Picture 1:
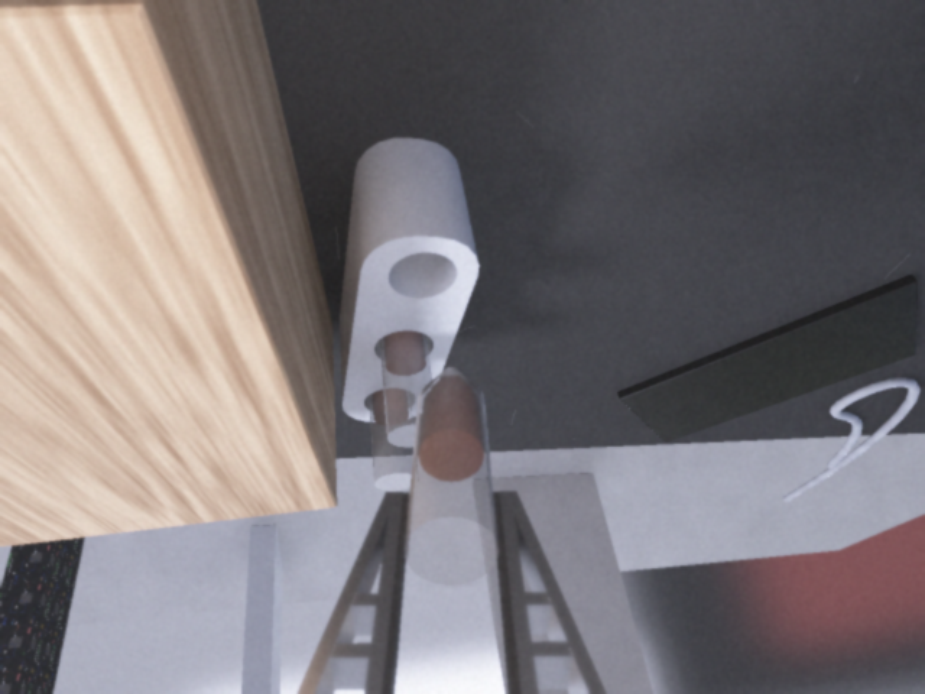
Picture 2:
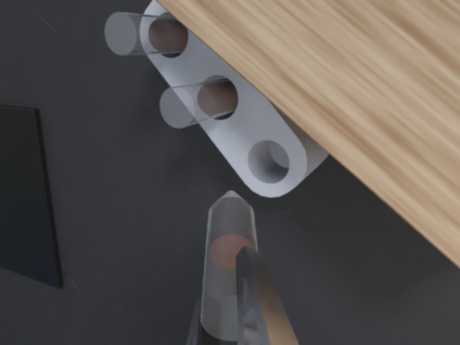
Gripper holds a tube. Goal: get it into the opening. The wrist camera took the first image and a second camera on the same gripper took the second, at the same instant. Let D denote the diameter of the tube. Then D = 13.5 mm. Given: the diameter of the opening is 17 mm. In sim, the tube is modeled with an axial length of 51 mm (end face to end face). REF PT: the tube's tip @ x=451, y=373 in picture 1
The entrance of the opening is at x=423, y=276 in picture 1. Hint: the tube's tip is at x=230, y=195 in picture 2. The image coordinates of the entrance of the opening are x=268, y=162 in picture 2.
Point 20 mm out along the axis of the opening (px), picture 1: x=432, y=343
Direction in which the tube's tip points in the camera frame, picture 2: [-0.01, -0.47, 0.88]
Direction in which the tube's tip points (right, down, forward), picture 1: [-0.01, -0.47, 0.88]

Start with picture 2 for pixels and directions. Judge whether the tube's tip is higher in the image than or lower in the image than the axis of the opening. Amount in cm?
0.34 cm lower

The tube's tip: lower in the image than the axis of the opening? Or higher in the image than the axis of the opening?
Lower
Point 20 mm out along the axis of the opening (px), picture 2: x=245, y=176
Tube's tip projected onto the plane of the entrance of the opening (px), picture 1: x=435, y=271

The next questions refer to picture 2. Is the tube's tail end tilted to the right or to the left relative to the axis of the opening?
Right

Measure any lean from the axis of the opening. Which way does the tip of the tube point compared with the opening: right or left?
Left

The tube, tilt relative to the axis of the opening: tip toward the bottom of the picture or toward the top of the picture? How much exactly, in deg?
10° up

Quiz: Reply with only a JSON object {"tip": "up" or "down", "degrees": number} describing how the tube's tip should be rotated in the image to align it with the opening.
{"tip": "down", "degrees": 10}
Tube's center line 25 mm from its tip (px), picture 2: x=231, y=243
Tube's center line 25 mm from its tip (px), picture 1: x=451, y=443
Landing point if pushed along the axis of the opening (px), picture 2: x=266, y=170

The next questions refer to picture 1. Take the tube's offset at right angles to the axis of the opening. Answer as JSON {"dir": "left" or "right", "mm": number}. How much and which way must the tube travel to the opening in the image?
{"dir": "left", "mm": 3.3}
